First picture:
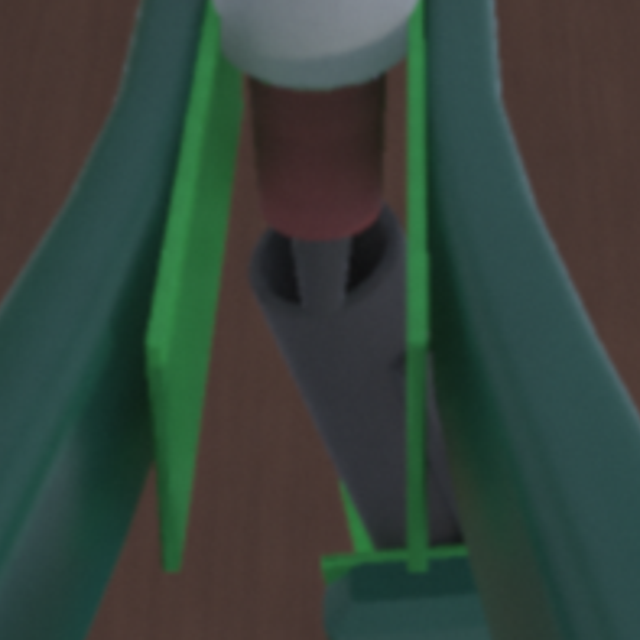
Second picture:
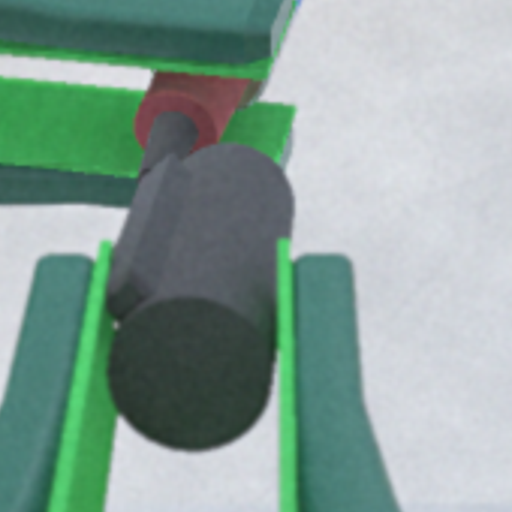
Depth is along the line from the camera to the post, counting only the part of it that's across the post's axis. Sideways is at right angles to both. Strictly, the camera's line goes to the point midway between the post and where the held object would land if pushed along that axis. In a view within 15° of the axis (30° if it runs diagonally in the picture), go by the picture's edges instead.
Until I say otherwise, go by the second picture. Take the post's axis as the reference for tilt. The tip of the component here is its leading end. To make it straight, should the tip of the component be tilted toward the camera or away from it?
The tip should be tilted 18° toward the camera.
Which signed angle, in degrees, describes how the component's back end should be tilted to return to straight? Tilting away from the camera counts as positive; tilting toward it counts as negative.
+18°
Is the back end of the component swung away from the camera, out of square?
No
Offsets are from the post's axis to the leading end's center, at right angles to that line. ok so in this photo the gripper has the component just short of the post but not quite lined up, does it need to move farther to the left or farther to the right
farther to the left
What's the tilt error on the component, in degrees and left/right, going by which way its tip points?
2° left
